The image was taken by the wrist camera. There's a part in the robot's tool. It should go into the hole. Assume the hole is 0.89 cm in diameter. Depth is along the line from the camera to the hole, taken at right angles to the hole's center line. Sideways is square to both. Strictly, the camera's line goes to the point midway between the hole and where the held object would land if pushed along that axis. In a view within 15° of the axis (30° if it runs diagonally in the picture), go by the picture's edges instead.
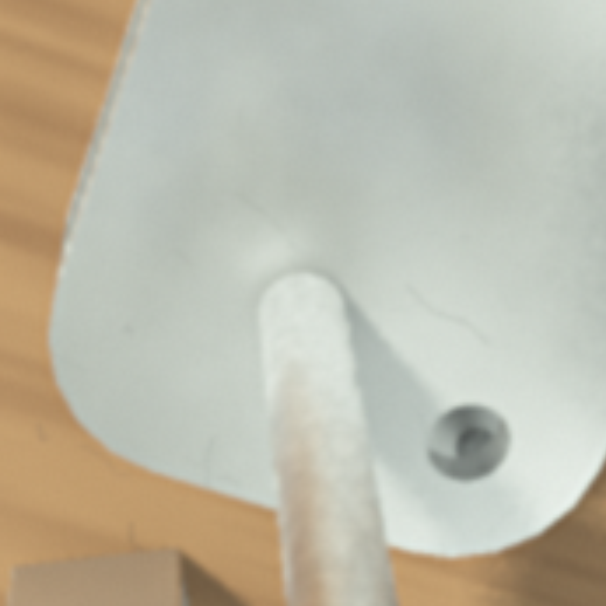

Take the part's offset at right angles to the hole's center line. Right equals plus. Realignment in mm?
11.9 mm

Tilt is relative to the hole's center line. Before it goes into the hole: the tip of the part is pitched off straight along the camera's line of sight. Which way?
Toward the lens

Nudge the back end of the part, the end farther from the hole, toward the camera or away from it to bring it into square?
Toward the camera

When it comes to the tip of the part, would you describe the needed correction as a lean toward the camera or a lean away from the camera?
Away

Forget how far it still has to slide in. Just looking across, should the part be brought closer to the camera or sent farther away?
farther away

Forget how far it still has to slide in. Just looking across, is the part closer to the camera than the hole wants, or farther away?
closer

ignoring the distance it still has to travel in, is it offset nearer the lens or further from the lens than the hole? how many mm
nearer the lens, 20.5 mm

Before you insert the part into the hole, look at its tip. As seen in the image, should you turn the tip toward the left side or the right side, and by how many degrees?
The left side, 4 degrees

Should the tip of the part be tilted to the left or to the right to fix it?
The tip should be tilted to the left.
